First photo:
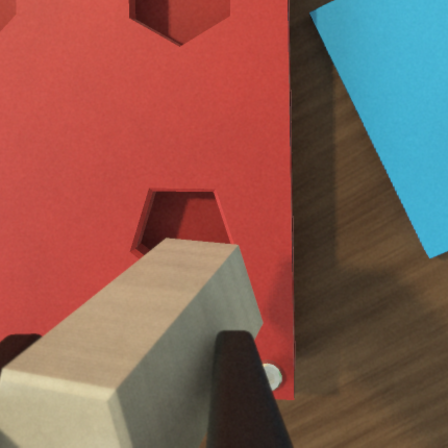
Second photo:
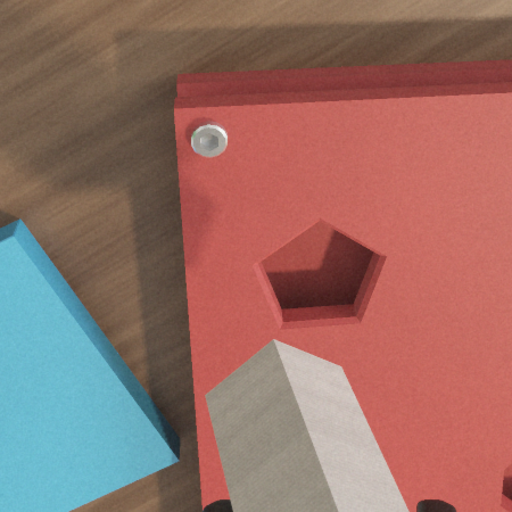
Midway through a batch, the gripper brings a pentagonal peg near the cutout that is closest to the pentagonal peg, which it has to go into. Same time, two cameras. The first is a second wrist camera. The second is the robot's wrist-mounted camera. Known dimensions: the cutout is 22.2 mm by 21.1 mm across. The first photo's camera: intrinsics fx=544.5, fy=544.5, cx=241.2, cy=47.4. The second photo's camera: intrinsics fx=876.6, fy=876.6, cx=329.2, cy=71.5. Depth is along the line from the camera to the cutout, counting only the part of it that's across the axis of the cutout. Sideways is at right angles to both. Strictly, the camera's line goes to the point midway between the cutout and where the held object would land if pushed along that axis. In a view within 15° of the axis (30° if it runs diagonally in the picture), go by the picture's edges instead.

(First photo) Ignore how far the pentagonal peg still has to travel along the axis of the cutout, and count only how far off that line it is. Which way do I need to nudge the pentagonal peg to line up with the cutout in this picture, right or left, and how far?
Left, 9 mm

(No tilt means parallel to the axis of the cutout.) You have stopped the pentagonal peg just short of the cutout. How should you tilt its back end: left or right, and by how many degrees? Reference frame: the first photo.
Right, 9°

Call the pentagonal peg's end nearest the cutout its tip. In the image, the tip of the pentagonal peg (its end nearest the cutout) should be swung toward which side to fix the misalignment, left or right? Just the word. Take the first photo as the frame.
left

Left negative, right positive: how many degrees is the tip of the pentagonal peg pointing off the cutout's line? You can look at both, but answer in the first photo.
9°

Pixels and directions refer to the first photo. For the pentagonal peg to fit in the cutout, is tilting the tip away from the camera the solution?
Yes

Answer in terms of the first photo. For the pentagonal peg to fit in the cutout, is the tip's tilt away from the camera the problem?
No

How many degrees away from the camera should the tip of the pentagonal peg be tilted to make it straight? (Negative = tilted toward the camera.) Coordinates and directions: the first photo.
5°

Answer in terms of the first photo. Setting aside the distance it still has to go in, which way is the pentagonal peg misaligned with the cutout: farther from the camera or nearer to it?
Nearer

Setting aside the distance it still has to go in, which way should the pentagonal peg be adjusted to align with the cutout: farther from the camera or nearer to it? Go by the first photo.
Farther
